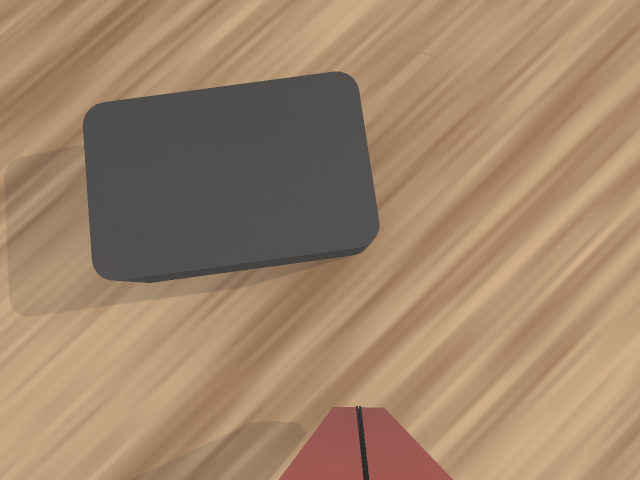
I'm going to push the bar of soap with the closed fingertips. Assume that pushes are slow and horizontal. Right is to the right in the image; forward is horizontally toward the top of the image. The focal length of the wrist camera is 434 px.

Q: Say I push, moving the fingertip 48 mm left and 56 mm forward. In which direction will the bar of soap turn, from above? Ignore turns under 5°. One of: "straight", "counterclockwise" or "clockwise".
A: clockwise

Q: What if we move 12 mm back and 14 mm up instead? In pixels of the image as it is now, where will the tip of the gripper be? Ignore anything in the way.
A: (362, 475)

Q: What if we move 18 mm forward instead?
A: (357, 350)

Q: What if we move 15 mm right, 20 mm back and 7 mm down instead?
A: (405, 474)

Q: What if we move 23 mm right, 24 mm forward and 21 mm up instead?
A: (452, 335)

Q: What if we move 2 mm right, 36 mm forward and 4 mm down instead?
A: (361, 288)

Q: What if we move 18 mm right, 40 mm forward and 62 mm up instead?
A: (497, 258)

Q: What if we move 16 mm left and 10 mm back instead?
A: (303, 446)
